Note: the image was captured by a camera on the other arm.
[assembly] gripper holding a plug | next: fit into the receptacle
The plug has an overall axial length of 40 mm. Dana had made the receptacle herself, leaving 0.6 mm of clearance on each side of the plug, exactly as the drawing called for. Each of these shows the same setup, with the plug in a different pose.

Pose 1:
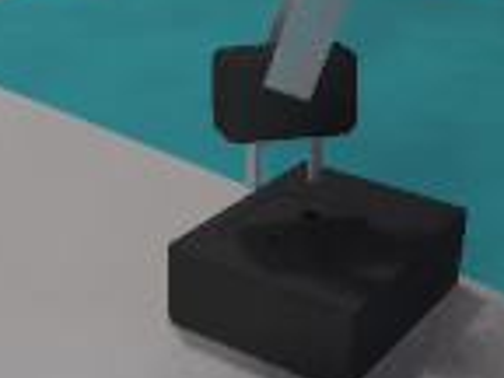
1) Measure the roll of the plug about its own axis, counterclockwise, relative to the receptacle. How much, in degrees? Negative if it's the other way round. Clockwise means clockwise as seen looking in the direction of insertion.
-41
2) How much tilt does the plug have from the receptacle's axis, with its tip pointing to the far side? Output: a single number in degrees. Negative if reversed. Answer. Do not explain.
-6
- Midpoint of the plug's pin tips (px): (284, 183)
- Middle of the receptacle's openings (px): (294, 225)
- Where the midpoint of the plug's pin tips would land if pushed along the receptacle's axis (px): (283, 218)

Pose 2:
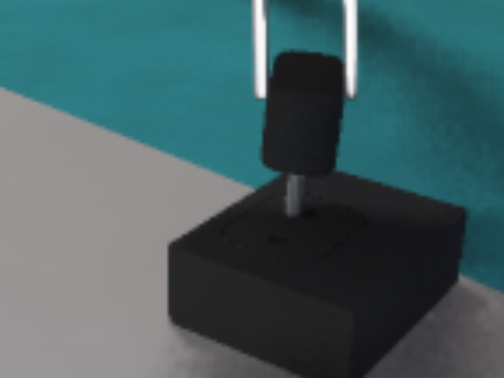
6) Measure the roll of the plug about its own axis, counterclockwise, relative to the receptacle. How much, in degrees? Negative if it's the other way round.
+28
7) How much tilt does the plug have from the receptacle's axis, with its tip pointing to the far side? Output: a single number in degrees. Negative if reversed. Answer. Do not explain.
0
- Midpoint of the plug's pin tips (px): (293, 199)
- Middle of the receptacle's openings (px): (294, 225)
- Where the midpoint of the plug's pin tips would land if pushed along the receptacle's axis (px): (292, 217)

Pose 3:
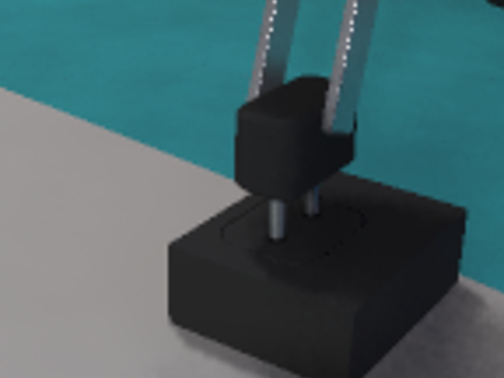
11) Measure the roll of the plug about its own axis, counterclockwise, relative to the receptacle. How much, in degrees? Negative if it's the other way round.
0
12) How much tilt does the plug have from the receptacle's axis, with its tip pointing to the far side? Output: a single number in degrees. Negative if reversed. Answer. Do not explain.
0
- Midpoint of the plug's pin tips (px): (294, 224)
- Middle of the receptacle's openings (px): (294, 225)
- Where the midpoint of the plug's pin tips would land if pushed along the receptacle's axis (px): (294, 225)

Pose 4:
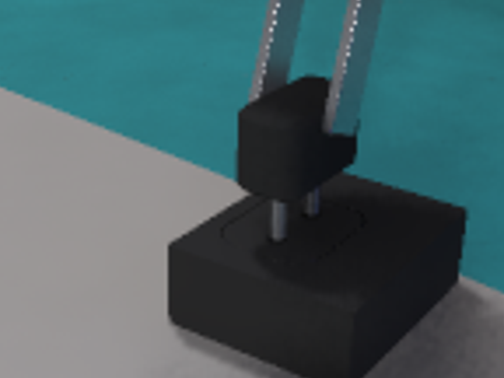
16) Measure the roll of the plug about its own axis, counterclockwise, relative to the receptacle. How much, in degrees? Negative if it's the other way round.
0
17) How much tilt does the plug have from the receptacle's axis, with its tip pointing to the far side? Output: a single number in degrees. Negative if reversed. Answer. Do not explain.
0
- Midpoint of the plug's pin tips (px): (295, 225)
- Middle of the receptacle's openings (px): (294, 225)
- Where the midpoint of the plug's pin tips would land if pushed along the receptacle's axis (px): (295, 225)

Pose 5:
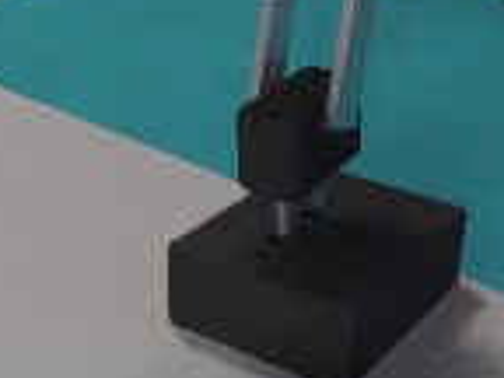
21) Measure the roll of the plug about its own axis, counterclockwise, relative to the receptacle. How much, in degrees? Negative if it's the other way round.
0
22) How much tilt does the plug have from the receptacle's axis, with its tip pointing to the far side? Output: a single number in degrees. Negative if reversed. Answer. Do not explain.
+4
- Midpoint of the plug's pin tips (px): (301, 219)
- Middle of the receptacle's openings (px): (294, 225)
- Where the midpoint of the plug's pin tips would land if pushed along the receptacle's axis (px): (300, 229)

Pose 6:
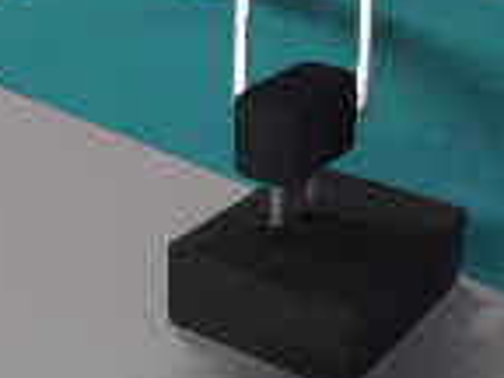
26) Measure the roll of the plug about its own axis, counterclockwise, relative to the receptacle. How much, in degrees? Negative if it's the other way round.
0
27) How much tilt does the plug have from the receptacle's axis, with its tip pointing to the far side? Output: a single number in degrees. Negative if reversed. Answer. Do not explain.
0
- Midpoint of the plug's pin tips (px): (294, 211)
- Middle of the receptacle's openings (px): (294, 225)
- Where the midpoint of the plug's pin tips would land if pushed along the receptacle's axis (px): (293, 226)

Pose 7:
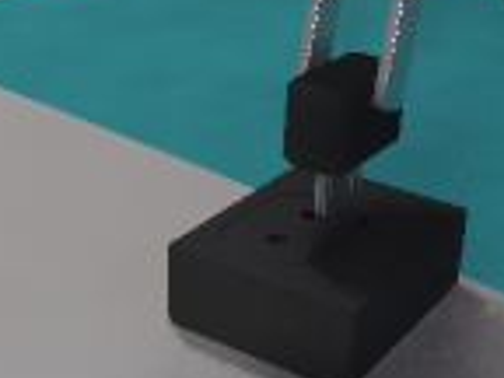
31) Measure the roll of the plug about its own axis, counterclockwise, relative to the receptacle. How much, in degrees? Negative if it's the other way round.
0
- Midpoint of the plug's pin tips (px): (337, 201)
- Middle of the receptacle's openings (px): (294, 225)
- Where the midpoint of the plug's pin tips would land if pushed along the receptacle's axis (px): (335, 224)

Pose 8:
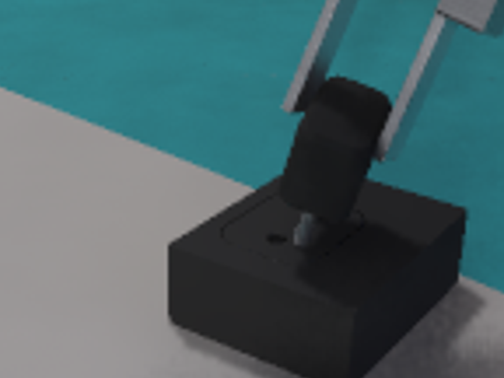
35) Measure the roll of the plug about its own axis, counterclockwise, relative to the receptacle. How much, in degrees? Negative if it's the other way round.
+18
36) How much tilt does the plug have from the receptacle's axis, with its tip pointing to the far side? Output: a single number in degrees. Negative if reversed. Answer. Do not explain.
+8
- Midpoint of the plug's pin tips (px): (308, 225)
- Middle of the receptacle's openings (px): (294, 225)
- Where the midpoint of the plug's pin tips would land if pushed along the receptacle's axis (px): (308, 230)
